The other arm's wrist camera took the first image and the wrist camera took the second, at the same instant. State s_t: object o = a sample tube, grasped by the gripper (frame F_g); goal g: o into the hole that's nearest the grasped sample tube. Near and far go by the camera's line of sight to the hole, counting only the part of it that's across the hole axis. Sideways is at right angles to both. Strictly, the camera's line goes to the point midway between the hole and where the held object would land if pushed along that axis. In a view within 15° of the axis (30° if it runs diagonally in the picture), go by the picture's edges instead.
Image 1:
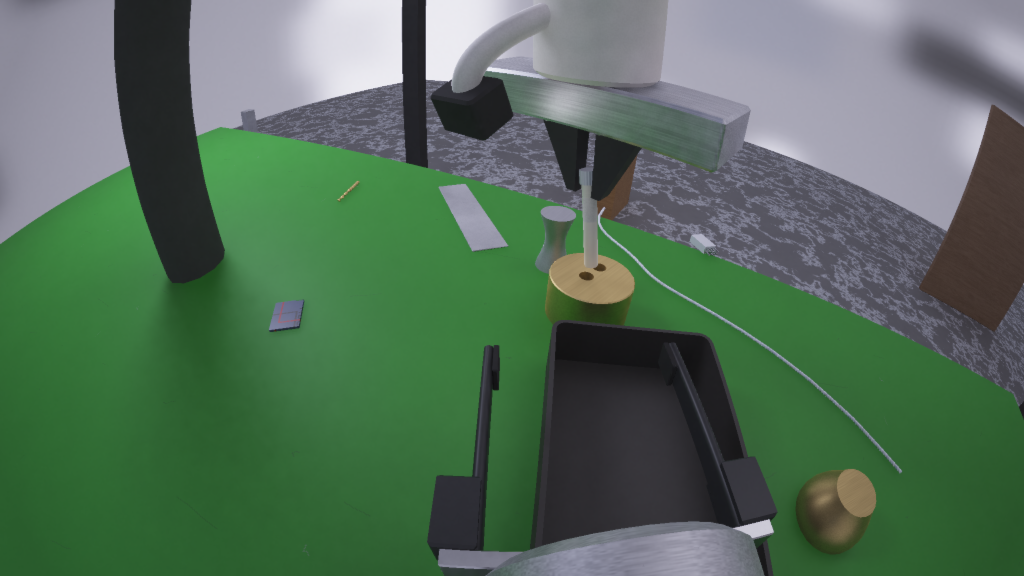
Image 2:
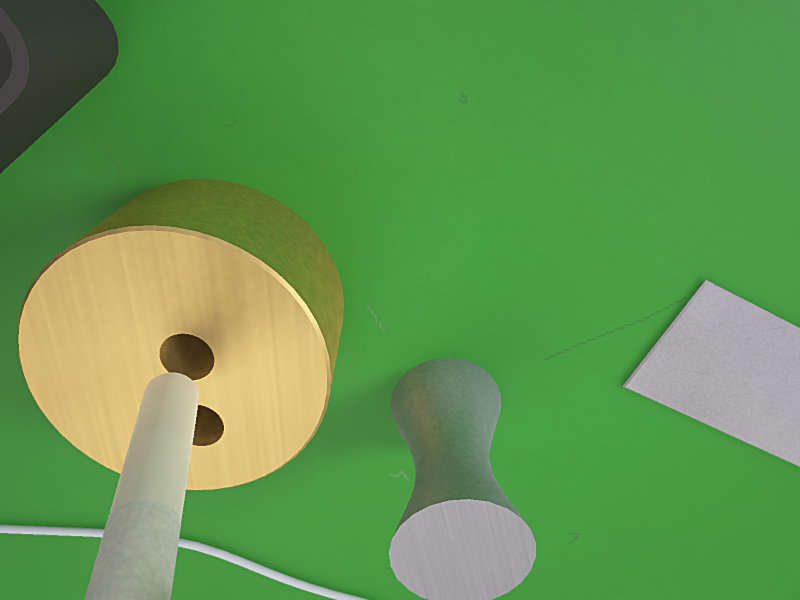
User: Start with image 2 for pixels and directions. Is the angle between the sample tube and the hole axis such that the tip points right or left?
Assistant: left

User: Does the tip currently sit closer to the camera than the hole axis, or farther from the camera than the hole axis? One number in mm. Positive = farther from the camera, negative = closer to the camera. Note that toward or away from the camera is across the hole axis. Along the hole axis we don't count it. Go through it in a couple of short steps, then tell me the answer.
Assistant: Image 2: tip at (172, 392), hole at (186, 357)
Image 1: tip at (591, 265), hole at (586, 276)
Let g be the gap along the axis, d the offset away from image 2's camera, and s the offset to the right in image 2
s ≈ 0.9 mm
In image 2 it looks 6.6 mm out along the axis: 0.59 g + 0.81 d - 0.01 s = 6.6
In image 1 it looks 1.8 mm across the axis (right is positive): 0.88 d - 0.48 s = 1.8
Solving: g = 7.7 mm, d = 2.5 mm
Answer: 2.5
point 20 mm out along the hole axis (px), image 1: (591, 251)
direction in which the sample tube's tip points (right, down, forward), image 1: [0.09, 0.87, 0.48]
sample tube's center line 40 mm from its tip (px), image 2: (134, 572)
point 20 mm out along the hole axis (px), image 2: (148, 421)
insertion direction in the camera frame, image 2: [0.00, -0.44, 0.90]
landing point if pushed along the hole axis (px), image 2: (185, 369)
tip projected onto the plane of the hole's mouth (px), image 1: (589, 274)

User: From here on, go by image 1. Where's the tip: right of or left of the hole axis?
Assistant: right

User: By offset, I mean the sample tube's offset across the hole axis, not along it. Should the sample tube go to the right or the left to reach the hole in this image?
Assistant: The left
